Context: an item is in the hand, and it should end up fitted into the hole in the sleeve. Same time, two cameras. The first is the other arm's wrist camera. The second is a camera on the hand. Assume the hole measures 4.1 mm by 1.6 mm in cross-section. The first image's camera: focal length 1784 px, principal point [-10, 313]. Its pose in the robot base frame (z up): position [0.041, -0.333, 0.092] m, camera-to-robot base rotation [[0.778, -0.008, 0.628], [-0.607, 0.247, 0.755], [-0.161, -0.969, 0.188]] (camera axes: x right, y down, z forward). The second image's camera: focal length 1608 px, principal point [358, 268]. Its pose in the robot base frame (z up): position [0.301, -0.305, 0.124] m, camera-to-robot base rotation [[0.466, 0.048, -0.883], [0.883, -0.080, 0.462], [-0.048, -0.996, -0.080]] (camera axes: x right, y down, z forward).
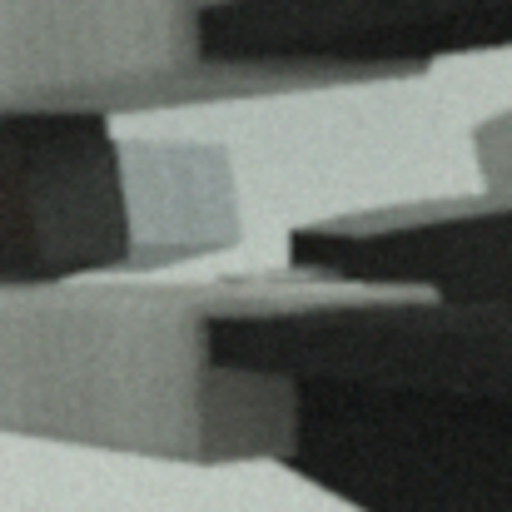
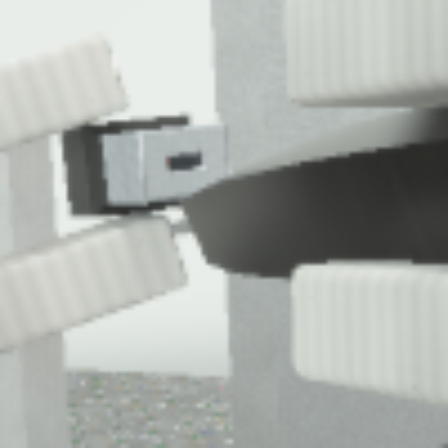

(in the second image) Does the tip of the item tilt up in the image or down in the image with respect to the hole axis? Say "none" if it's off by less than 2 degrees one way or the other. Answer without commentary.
down
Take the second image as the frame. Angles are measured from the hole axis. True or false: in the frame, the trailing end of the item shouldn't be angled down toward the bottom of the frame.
False
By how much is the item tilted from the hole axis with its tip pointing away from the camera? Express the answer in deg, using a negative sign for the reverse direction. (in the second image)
+0.3
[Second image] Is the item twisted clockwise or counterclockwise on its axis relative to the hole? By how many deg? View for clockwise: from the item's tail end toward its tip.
Hard to tell from this view: probably between 2.0 degrees counterclockwise and 33.0 degrees counterclockwise. I'd look again from closer, or from another side.
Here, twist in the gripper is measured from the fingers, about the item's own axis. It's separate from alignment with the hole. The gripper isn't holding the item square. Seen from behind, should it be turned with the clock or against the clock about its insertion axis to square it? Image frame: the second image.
It should be turned with the clock.
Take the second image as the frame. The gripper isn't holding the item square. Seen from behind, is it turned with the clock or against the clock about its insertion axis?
It's turned against the clock.
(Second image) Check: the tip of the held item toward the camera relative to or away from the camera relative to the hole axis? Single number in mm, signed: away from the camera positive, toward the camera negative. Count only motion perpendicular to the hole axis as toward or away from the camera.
-1.0
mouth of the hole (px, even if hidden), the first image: [192, 210]
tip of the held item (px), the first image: [232, 286]
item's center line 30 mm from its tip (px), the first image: [465, 259]
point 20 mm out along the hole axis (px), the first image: [358, 212]
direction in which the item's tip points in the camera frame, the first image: [-0.76, 0.09, -0.64]
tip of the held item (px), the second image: [185, 223]
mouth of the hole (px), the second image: [186, 162]
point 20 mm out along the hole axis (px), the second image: [264, 156]
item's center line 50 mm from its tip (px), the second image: [416, 186]
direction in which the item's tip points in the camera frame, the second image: [-0.46, 0.03, 0.89]
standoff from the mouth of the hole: 1.5 mm
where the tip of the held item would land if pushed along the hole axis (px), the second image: [180, 222]
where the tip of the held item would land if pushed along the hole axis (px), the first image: [219, 286]
